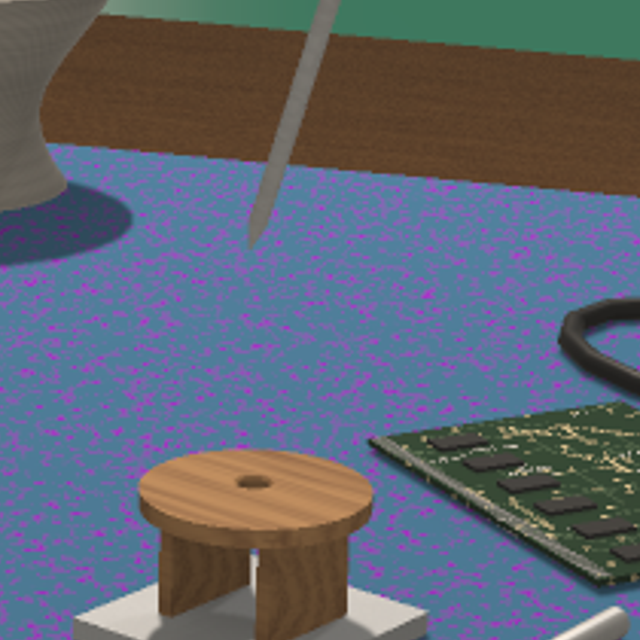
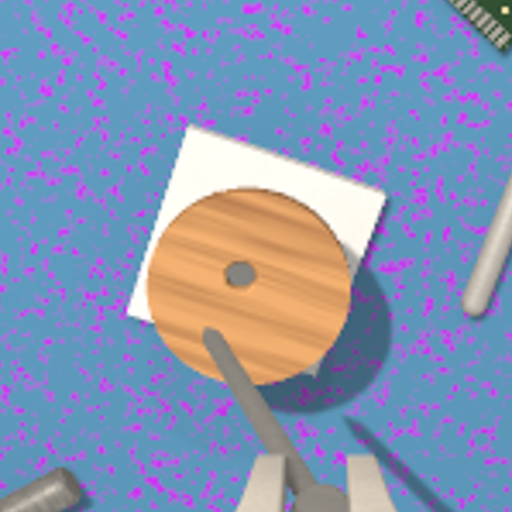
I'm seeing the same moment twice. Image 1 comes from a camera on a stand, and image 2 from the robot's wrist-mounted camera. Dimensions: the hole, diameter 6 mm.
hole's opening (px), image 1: x=253, y=482
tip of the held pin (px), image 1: x=249, y=249
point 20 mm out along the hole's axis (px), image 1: x=256, y=375
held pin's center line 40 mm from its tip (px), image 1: x=317, y=39
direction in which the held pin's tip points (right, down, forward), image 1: [-0.32, 0.86, 0.38]
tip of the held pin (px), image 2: x=205, y=328
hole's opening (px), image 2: x=240, y=277
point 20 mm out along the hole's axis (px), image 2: x=234, y=311
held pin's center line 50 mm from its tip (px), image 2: x=279, y=447
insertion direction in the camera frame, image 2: [0.00, -0.45, 0.89]
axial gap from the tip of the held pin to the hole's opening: 41.5 mm
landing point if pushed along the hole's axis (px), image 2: x=222, y=256
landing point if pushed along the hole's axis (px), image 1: x=243, y=471

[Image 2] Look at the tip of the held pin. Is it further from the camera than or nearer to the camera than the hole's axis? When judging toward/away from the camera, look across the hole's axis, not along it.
nearer

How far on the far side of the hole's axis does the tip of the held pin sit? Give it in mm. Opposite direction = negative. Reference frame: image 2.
-3.8

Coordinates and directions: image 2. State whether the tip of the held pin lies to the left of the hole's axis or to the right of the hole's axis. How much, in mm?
left, 4.5 mm

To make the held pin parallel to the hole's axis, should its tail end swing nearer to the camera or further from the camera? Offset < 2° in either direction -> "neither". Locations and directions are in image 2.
further

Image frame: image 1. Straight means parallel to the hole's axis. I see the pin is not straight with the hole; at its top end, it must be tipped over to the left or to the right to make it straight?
It must be tipped to the left.

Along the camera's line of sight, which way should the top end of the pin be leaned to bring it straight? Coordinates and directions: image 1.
Away from the camera

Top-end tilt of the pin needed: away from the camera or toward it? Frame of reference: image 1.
The top end needs tilting 4.7° away from the camera.
